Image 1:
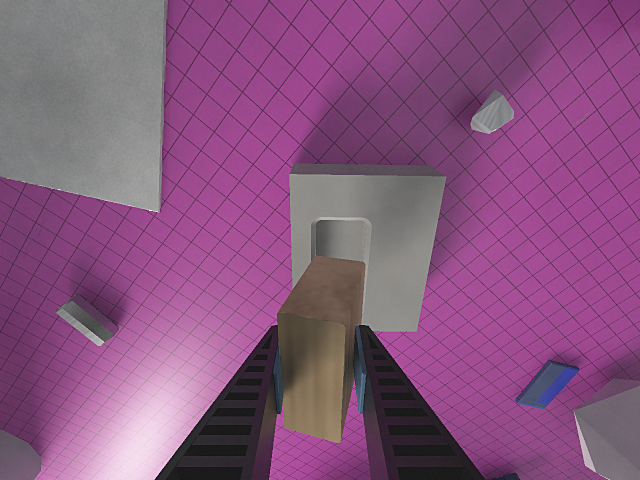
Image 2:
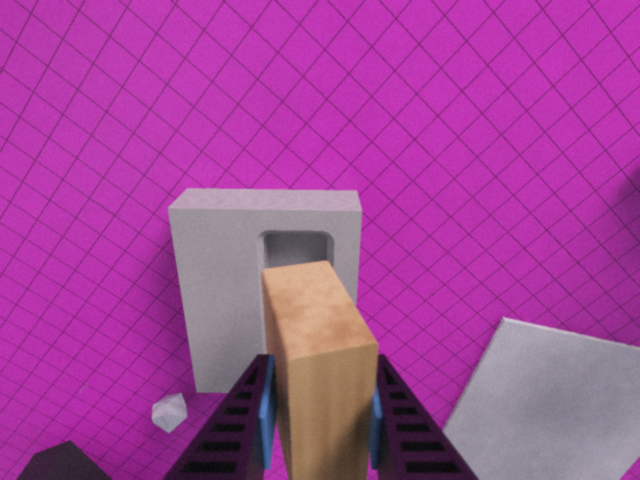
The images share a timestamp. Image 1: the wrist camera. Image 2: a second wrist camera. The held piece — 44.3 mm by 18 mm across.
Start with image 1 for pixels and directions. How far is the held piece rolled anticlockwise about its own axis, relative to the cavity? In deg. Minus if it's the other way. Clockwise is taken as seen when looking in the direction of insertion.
1
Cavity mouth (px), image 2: (296, 299)
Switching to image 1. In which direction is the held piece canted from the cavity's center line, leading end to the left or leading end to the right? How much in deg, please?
Right, 16 degrees
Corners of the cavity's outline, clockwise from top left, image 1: (315, 221), (367, 222), (359, 316), (314, 315)
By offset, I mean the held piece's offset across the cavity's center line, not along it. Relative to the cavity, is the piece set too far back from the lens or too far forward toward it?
Too far back from the lens, 3 mm.
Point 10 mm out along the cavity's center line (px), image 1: (340, 285)
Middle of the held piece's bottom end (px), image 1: (337, 311)
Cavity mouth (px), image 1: (339, 272)
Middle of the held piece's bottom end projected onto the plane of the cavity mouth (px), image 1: (334, 279)
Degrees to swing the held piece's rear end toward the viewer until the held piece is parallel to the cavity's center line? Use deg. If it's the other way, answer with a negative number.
-3
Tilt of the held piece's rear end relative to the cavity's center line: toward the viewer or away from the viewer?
Toward
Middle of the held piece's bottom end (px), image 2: (297, 332)
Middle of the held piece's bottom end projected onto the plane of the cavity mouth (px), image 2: (301, 291)
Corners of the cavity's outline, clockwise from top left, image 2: (262, 235), (328, 236), (325, 355), (268, 354)
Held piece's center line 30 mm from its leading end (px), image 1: (314, 374)
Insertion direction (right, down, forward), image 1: [0.00, -0.43, 0.90]
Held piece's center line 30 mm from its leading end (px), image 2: (328, 419)
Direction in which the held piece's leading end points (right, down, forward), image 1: [0.27, -0.39, 0.88]
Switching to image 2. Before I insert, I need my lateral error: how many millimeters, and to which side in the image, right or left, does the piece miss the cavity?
1 mm, right
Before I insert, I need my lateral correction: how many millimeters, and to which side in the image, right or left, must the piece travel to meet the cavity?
1 mm, left
